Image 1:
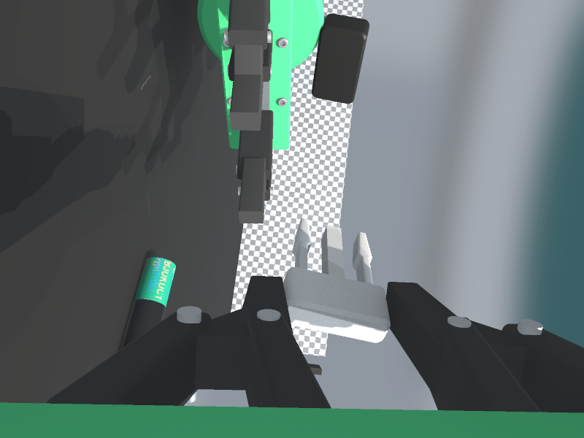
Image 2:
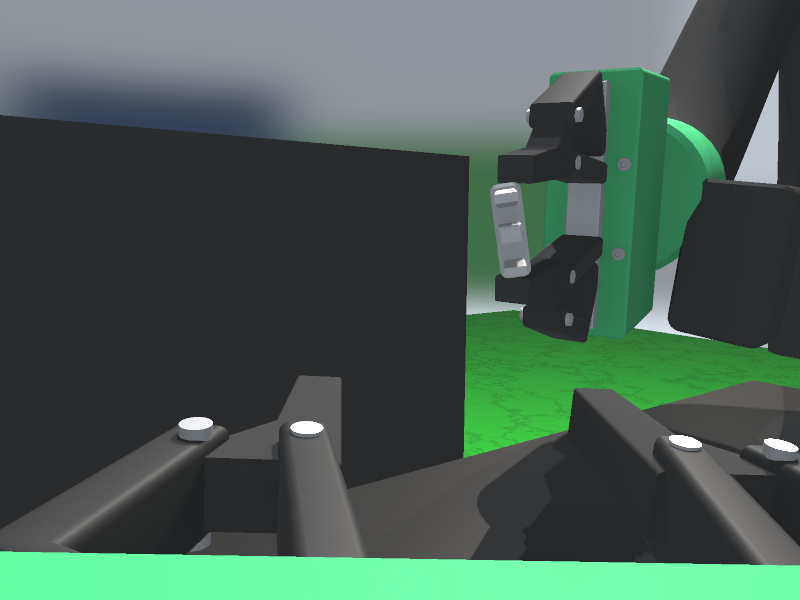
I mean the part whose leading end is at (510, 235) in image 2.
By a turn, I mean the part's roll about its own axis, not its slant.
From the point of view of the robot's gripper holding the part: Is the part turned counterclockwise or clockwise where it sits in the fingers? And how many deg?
9° clockwise
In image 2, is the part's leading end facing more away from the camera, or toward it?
toward
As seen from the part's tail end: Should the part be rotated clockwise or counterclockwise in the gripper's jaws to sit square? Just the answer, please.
counterclockwise
